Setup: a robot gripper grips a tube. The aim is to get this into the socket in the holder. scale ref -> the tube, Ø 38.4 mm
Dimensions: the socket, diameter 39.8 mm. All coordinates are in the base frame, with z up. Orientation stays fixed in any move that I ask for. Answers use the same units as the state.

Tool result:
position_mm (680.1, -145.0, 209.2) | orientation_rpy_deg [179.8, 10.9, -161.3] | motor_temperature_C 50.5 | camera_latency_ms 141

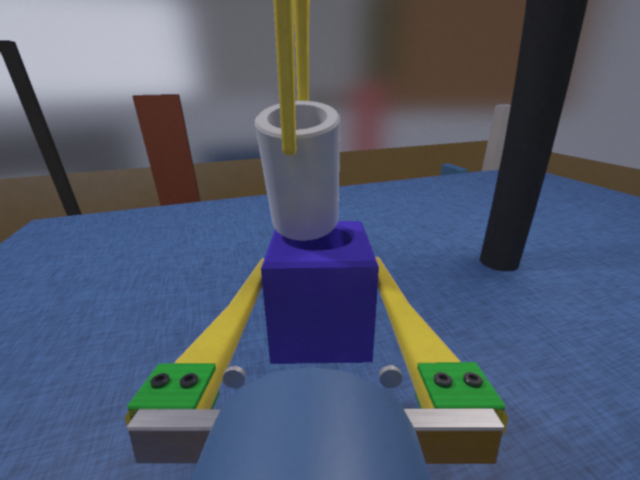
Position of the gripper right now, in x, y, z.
(680.1, -145.0, 209.2)
